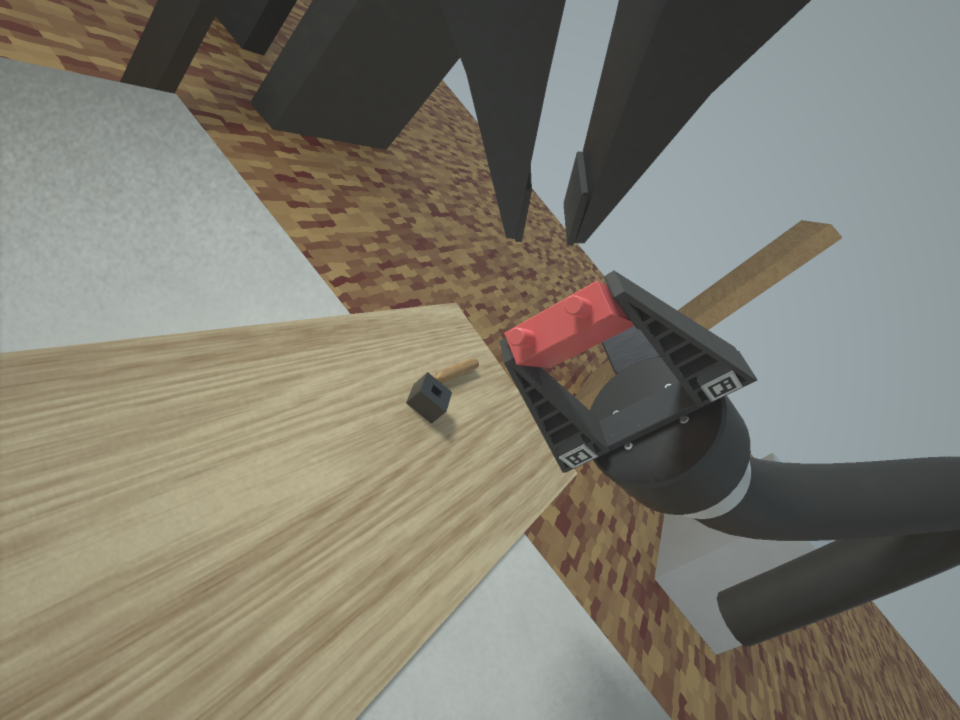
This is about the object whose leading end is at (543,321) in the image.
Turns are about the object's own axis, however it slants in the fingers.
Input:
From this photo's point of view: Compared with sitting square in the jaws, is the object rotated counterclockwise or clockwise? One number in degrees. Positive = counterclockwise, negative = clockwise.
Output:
-4
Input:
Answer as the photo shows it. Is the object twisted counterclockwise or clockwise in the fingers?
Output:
Clockwise
